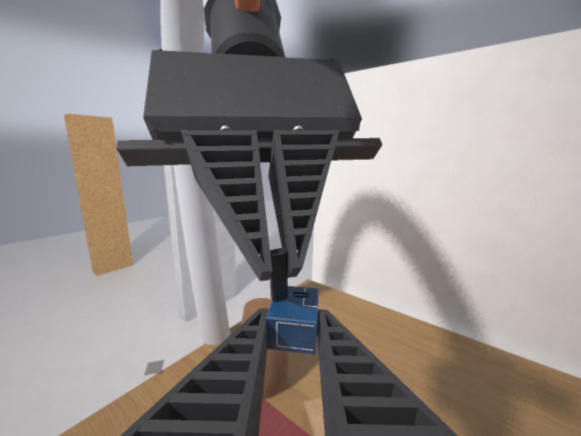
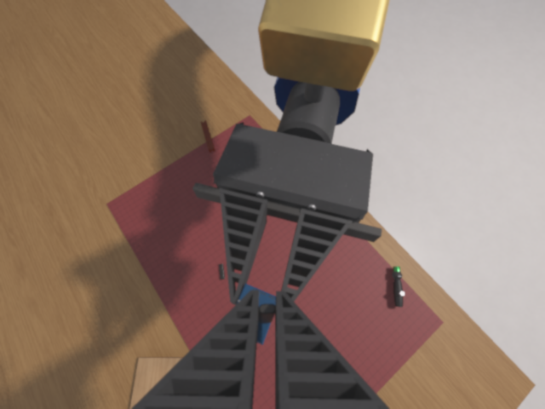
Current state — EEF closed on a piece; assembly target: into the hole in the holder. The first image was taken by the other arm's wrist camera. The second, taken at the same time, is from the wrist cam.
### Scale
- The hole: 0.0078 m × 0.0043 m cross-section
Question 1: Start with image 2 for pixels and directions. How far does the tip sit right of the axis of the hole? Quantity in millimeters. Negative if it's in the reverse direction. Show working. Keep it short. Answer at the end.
Tip at (265, 319), hole at (245, 321)
Gap along the axis ≈ 0.7 mm
Pushed straight in, it lands at (265, 319)
Its miss has a component of 19.4 px right
Scale that way ≈ 1.94 px/mm
Offset = 19.4 / 1.94 = 10.0 mm
=> 10.0
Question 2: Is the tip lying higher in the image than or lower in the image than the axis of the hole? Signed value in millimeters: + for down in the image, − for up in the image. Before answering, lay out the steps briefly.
Tip at (265, 319), hole at (245, 321)
Gap along the axis ≈ 0.7 mm
Pushed straight in, it lands at (265, 319)
Its miss has a component of 2.5 px up in the image
Scale that way ≈ 2.15 px/mm
Offset = 2.5 / 2.15 = 1.2 mm
=> -1.2
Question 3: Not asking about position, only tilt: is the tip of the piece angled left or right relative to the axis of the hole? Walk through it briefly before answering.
Tip at (265, 319)
20 mm back along its center line: (267, 310)
If it were straight, that would be at (264, 318)
The difference has a component of 2.2 px right
At about 2.26 px/mm, that's 2.2 / 2.26 = 1.0 mm
Its tail end leans asin(1.0 / 20) = 3° that way, so its tip points left
=> left
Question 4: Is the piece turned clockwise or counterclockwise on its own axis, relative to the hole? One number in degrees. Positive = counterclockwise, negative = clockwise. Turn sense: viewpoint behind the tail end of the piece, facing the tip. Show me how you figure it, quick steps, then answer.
Across its tip, its midline runs from (259, 319) to (271, 318)
Matched to the hole, that would run from (259, 316) to (271, 321)
So it's rolled about 25° counterclockwise
=> 25
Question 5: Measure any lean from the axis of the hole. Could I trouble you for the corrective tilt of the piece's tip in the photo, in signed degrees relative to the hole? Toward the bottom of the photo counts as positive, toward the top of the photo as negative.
-9°
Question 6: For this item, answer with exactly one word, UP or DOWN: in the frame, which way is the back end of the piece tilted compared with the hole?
UP
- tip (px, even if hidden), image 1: (279, 297)
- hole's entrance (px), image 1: (300, 294)
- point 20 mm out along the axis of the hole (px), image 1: (301, 254)
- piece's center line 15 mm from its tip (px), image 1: (278, 270)
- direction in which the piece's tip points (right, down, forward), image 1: [0.00, 0.88, 0.47]
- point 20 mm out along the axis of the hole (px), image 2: (242, 321)
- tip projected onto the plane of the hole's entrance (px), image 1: (279, 298)
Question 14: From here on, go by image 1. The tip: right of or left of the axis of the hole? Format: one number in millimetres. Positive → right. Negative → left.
-9.4
